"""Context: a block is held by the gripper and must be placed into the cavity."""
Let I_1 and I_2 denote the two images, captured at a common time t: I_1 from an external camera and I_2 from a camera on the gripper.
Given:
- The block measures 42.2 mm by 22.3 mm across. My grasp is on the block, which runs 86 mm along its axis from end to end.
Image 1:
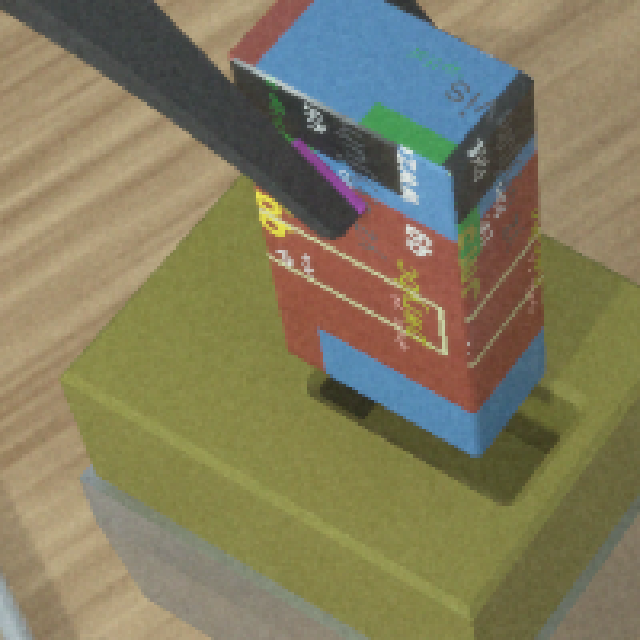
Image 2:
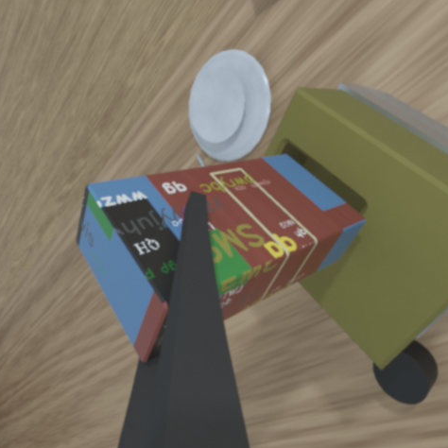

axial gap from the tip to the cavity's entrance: 6.5 mm
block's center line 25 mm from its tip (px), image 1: (407, 284)
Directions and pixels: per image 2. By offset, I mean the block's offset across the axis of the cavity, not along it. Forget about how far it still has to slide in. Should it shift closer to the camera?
No
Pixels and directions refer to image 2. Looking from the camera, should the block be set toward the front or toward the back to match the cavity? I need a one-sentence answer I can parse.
It should be set toward the back.
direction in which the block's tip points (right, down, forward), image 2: [0.74, -0.12, 0.66]
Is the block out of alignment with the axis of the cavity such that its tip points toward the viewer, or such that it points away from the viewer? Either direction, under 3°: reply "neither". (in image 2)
neither
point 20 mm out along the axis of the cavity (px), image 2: (279, 200)
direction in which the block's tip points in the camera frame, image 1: [-0.05, 0.55, 0.83]
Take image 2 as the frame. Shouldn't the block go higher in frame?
Yes
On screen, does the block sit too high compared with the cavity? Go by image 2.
No
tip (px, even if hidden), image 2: (310, 204)
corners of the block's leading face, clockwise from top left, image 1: (357, 267), (544, 370), (478, 457), (288, 350)
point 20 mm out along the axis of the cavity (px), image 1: (439, 337)
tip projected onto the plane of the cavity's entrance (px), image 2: (319, 202)
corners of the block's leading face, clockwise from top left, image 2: (286, 154), (365, 219), (337, 259), (266, 193)
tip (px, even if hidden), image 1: (416, 360)
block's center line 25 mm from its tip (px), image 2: (270, 217)
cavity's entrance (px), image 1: (447, 395)
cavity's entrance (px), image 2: (308, 192)
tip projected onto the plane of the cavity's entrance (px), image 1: (419, 378)
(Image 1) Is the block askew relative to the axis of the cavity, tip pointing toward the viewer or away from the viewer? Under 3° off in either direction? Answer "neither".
neither
